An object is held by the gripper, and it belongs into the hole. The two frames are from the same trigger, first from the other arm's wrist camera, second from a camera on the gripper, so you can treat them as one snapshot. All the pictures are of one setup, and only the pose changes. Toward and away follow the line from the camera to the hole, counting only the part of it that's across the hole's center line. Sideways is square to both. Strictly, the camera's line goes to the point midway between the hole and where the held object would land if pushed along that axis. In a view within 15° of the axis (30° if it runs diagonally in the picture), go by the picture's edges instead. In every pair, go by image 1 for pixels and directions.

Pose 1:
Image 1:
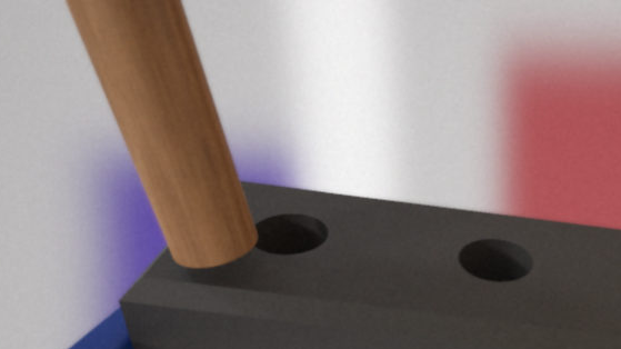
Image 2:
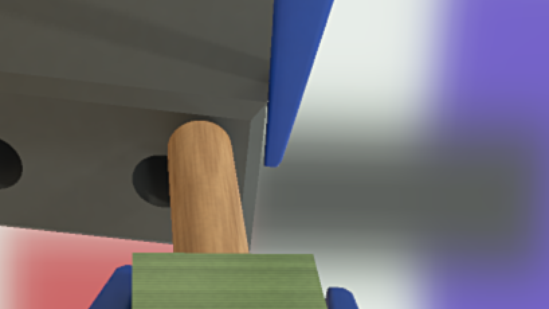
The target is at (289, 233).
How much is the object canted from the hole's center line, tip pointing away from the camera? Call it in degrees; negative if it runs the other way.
-4
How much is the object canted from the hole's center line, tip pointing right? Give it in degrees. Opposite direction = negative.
+8
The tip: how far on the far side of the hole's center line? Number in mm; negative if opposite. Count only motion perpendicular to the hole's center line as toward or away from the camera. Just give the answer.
-5.7
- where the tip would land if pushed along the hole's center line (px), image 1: (219, 264)

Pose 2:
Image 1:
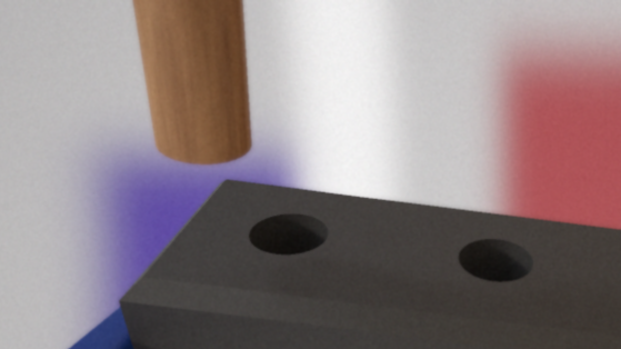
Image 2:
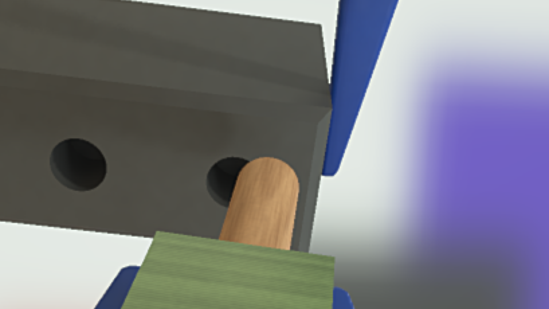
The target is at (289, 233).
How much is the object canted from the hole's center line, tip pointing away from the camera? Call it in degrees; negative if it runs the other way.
+2
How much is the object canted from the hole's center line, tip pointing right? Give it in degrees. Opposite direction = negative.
-4
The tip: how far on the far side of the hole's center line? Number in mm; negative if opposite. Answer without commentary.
-4.7
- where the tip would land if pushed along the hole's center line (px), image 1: (226, 258)

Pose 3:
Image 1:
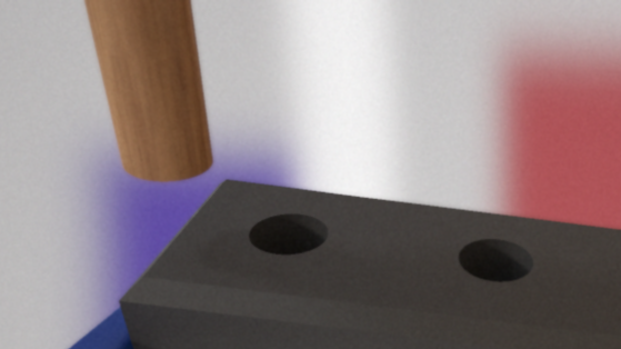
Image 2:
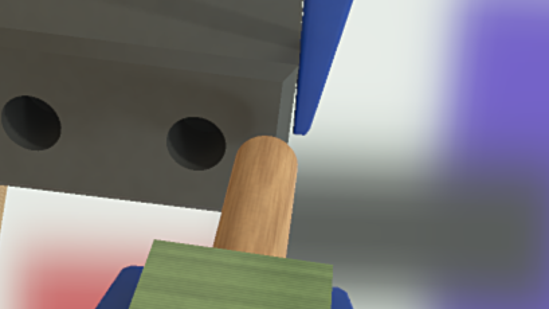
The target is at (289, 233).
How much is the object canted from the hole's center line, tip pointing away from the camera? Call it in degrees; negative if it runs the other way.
+1
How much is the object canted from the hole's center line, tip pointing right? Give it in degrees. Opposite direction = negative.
-2
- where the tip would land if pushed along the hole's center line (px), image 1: (185, 237)

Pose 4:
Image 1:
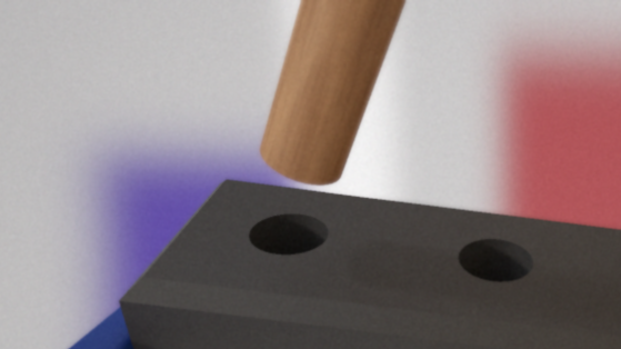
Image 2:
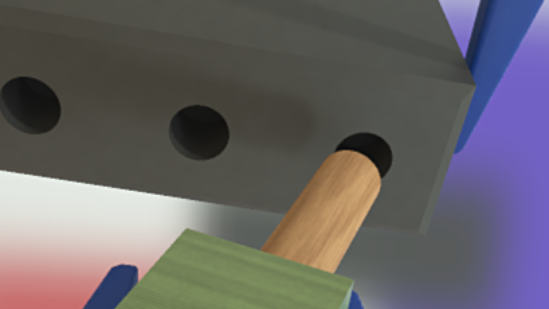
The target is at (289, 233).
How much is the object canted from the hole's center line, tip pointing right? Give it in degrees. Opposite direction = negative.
-19
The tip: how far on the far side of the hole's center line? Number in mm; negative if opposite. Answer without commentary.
-3.8
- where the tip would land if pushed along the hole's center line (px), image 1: (310, 247)

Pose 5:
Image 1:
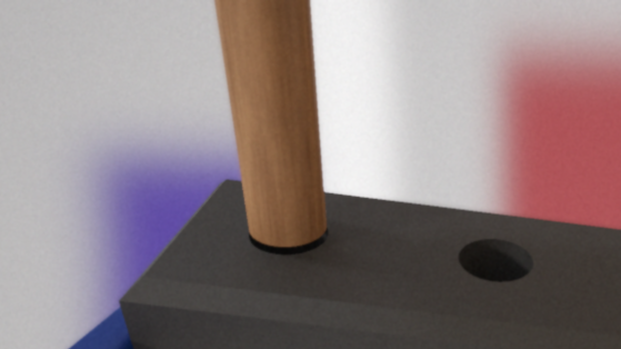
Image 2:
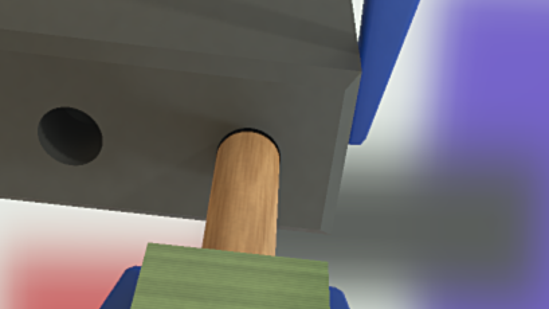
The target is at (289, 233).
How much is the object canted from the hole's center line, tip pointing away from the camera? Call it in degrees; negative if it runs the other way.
0
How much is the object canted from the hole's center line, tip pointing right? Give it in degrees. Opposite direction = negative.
0
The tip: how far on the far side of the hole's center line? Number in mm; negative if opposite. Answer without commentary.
0.0
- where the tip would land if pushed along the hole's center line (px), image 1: (289, 233)

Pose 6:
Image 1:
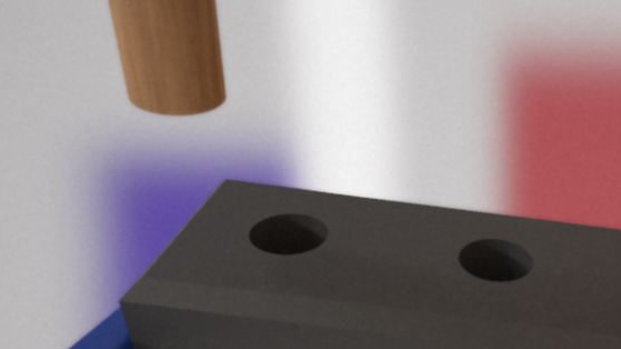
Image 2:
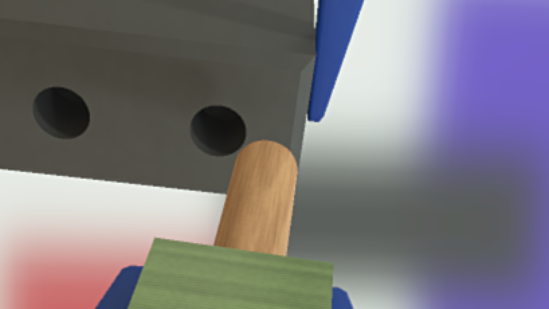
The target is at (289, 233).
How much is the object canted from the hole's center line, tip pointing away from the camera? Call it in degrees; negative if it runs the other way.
+3
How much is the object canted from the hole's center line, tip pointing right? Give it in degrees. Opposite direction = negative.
-2
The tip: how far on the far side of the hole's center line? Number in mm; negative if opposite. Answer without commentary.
-0.8
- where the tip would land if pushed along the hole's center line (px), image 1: (208, 244)
